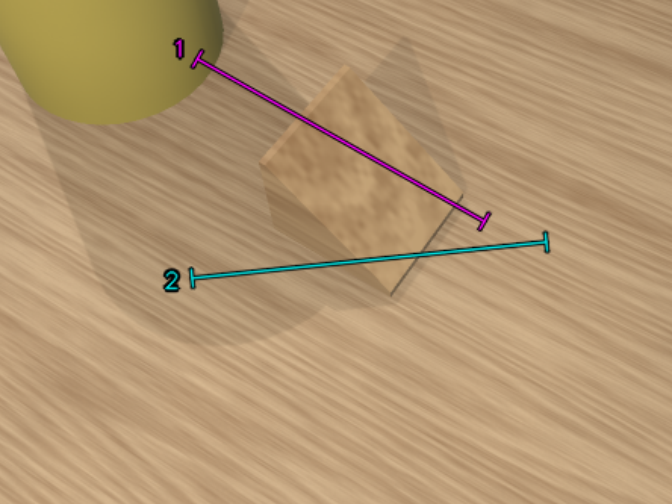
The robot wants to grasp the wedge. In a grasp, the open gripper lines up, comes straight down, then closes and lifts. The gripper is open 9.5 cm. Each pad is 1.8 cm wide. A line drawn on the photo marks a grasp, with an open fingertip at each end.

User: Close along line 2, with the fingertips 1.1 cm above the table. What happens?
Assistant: It slips out as the fingers close.
